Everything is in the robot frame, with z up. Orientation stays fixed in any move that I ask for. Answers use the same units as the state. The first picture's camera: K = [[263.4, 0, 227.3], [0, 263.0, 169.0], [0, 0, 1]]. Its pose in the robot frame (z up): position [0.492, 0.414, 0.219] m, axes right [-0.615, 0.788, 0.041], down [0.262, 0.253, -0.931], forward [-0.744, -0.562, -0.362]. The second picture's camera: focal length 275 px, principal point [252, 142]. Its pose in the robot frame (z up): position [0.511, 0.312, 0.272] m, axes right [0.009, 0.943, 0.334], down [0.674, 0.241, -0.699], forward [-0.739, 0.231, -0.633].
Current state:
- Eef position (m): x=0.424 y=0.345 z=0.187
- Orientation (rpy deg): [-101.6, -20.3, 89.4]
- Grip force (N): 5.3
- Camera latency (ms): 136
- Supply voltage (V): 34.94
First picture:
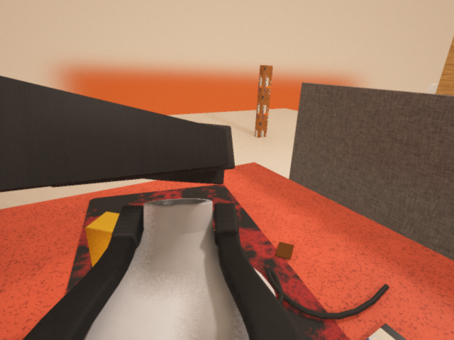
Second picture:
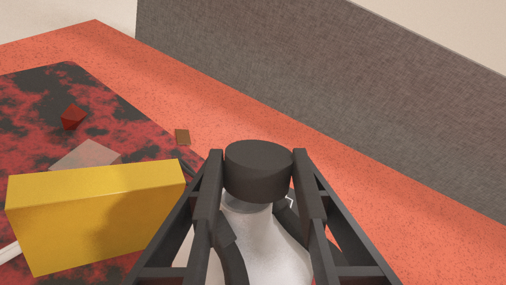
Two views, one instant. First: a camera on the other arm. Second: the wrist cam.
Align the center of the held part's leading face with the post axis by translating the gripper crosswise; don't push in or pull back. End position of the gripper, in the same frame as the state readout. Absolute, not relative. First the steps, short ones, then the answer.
Now at x=0.424 y=0.345 z=0.187
Move by x=-0.001 y=-0.004 z=-0.002
x: 0.424 - 0.001 = 0.423
y: 0.345 - 0.004 = 0.341
z: 0.187 - 0.002 = 0.185
So: x=0.423 y=0.341 z=0.185
